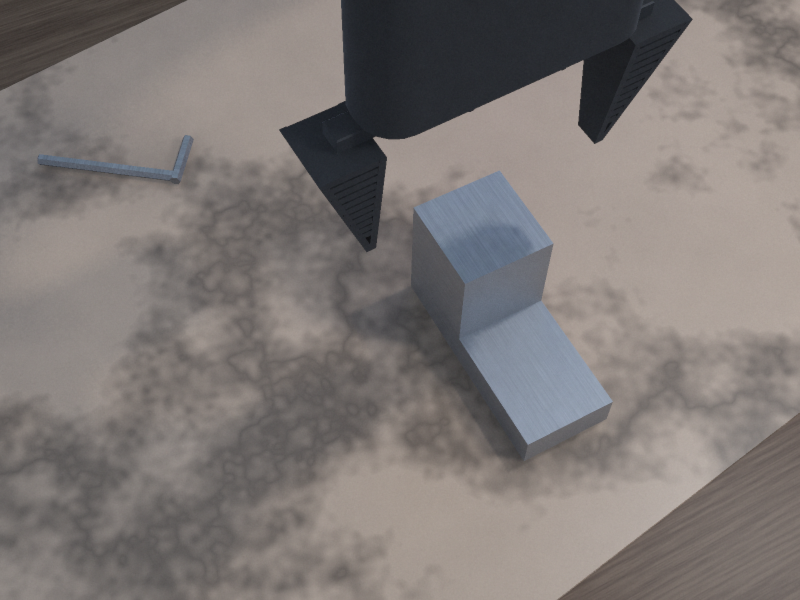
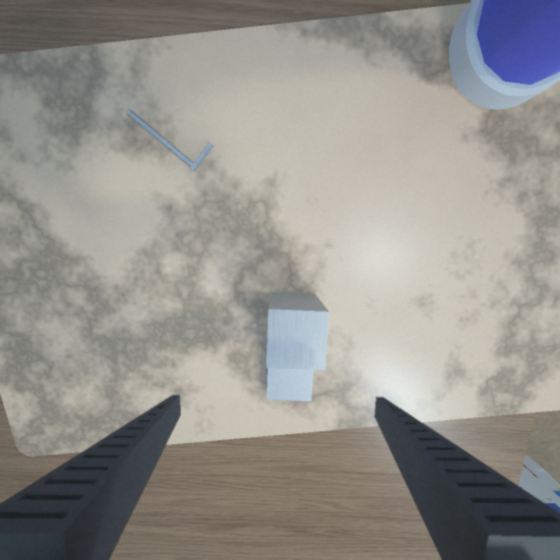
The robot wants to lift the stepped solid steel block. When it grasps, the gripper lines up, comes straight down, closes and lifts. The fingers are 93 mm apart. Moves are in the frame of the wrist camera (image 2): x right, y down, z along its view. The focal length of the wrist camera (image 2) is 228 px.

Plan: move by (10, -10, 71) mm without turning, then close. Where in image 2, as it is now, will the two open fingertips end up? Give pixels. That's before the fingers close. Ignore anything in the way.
(232, 342) and (349, 343)

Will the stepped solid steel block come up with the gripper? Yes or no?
Yes
